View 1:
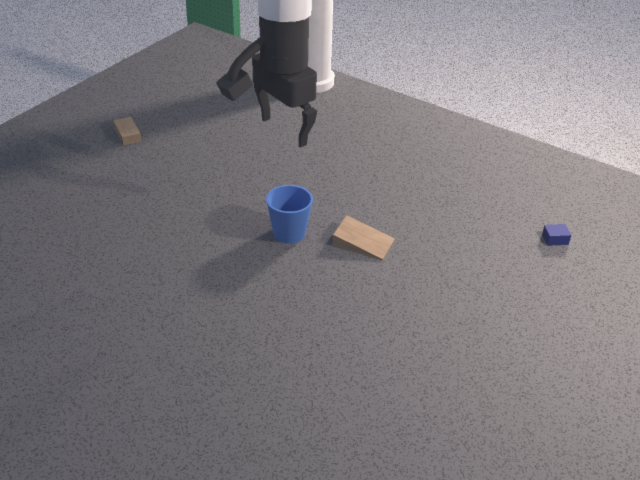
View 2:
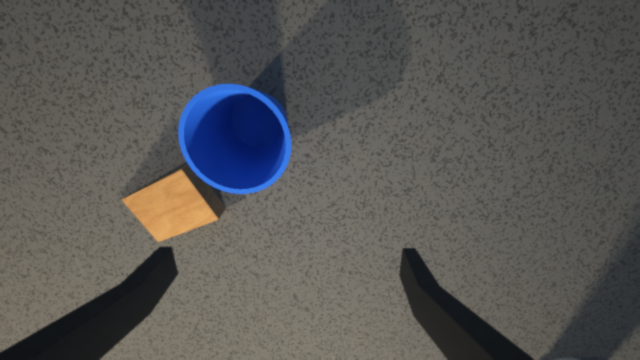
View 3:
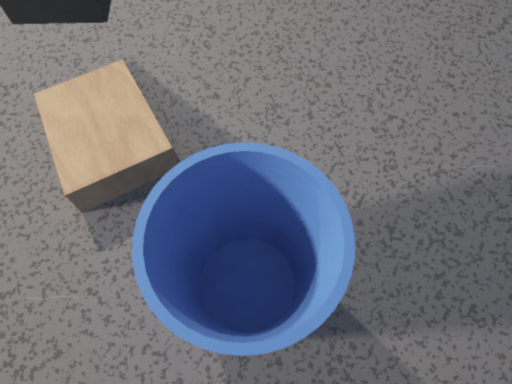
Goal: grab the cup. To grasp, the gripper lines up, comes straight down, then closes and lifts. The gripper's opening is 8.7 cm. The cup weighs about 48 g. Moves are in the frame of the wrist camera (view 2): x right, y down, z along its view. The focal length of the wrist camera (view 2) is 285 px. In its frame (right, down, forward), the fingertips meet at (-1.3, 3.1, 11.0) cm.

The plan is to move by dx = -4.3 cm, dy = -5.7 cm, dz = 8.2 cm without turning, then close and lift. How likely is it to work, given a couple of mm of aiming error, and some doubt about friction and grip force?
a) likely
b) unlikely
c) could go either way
a
